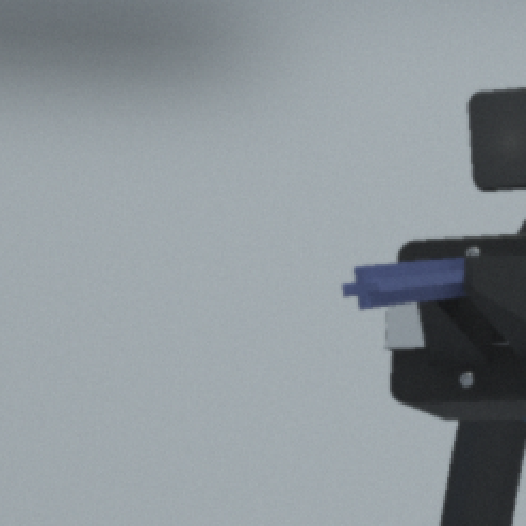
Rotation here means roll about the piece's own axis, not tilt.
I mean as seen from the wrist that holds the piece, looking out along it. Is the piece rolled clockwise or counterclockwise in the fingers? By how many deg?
clockwise, 5 deg

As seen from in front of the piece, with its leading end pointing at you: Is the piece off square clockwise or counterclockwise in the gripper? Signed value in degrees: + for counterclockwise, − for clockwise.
5
